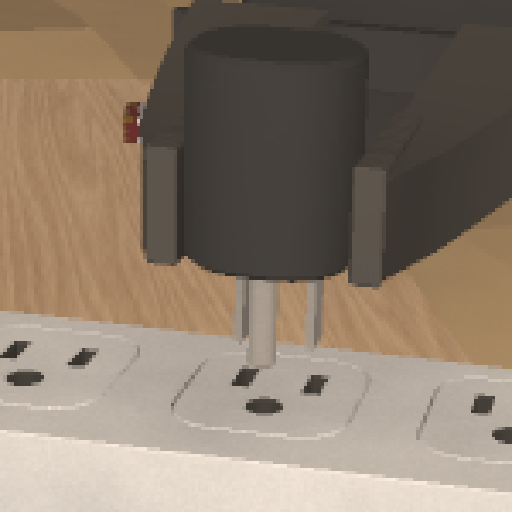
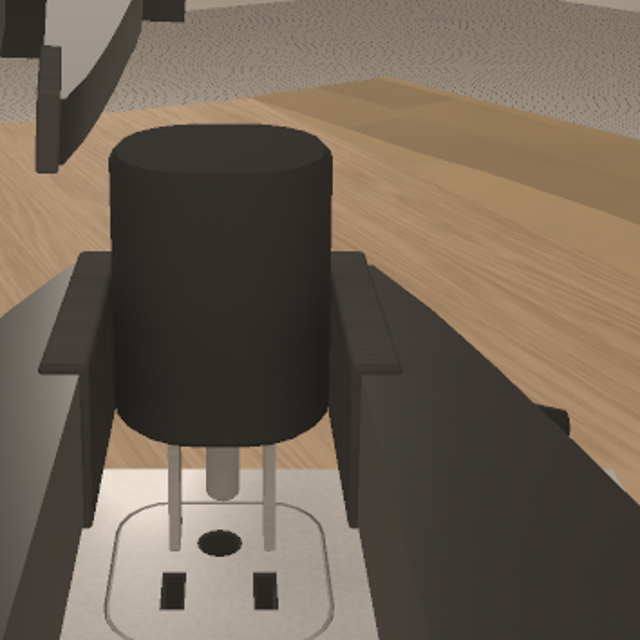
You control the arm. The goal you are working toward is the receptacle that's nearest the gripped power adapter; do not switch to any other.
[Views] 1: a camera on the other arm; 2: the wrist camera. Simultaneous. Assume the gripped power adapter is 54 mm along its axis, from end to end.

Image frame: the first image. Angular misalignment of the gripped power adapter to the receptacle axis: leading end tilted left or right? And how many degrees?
0°

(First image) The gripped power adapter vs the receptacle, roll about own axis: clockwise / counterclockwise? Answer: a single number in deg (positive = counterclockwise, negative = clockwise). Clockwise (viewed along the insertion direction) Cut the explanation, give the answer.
0

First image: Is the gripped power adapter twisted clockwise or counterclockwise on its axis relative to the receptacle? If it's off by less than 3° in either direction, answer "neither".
neither

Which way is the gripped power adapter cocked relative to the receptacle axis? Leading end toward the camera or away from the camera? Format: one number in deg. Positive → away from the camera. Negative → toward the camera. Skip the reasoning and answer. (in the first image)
0

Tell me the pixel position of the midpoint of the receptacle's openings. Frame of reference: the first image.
[272, 392]

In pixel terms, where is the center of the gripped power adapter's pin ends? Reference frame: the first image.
[270, 351]

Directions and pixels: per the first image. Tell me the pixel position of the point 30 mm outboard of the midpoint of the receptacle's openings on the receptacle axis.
[276, 230]

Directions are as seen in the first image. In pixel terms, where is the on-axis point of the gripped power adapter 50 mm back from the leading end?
[277, 68]

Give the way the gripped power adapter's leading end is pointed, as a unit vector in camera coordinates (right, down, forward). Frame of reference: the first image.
[-0.07, 0.93, 0.37]

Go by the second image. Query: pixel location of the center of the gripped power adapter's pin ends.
[222, 517]

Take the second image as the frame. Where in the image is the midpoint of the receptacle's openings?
[219, 567]

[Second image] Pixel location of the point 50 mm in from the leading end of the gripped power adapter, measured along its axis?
[220, 175]

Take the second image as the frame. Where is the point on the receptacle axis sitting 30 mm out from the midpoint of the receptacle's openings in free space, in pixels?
[219, 372]

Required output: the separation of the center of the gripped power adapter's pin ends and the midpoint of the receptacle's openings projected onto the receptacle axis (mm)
8 mm

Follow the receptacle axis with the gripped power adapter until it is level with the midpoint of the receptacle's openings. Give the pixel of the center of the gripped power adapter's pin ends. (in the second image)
[222, 566]

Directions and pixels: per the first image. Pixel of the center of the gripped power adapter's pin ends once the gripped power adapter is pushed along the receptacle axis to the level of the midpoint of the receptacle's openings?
[270, 392]

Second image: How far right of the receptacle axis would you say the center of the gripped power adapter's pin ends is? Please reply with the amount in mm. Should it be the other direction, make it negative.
0
